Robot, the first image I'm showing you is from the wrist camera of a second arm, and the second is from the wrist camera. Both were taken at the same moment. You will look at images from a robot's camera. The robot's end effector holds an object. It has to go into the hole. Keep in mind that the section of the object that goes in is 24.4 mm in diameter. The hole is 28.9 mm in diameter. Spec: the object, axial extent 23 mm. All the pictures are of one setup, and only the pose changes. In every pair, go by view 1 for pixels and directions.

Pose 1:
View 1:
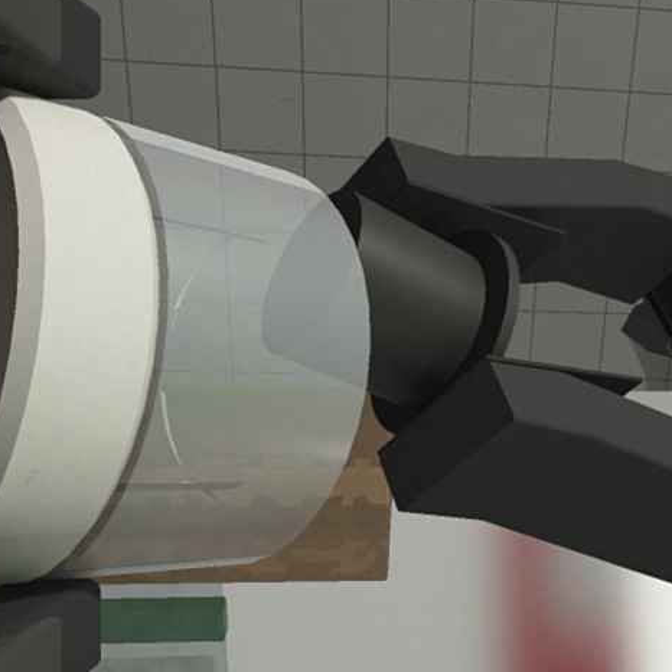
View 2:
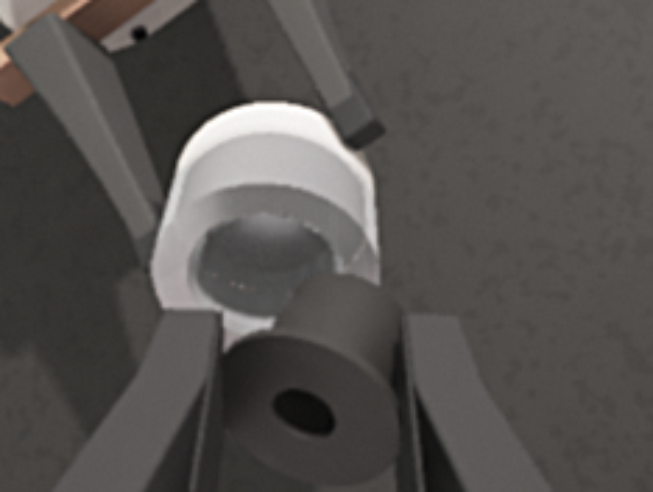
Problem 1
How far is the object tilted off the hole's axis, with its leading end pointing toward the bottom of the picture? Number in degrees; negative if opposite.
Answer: -14
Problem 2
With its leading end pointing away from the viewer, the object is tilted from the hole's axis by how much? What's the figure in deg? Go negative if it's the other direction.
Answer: 13
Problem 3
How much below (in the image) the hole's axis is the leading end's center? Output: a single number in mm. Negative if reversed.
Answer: -13
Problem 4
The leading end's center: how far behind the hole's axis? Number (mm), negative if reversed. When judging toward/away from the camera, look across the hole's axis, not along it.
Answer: 10
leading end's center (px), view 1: [309, 270]
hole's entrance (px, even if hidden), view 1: [239, 362]
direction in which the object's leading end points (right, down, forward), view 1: [-0.72, -0.37, -0.58]

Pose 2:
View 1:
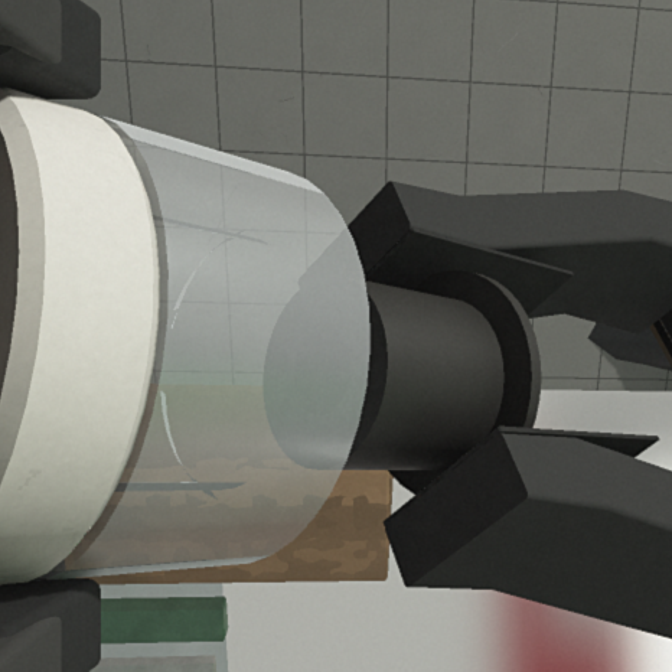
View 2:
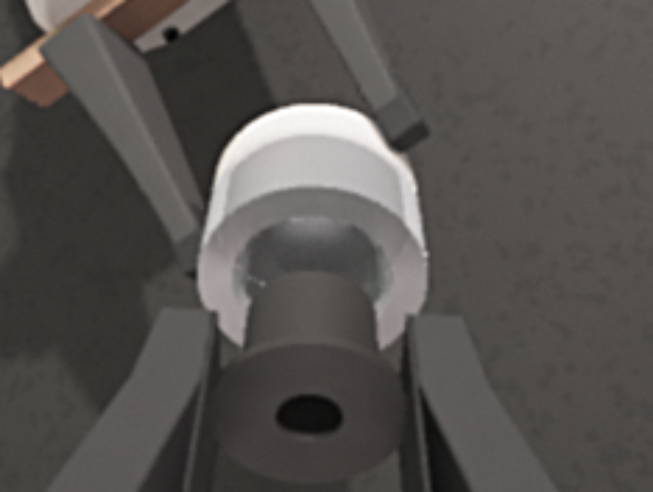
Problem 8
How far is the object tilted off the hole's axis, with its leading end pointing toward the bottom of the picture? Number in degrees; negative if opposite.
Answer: 0
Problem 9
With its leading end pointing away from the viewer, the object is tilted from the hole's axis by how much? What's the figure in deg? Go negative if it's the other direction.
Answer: 0
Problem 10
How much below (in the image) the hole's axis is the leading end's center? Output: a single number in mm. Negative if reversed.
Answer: 0
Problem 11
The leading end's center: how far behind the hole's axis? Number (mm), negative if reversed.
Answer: 0
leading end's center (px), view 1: [321, 371]
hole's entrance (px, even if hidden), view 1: [239, 362]
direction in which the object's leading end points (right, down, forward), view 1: [-0.62, -0.12, -0.77]
